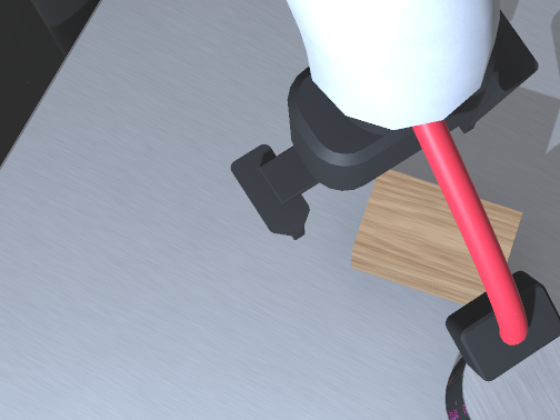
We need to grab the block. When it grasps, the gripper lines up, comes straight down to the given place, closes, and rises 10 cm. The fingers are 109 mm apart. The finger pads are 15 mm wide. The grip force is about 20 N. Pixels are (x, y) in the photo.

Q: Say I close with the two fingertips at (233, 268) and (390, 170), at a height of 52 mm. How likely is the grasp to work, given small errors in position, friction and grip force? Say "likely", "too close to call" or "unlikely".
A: unlikely
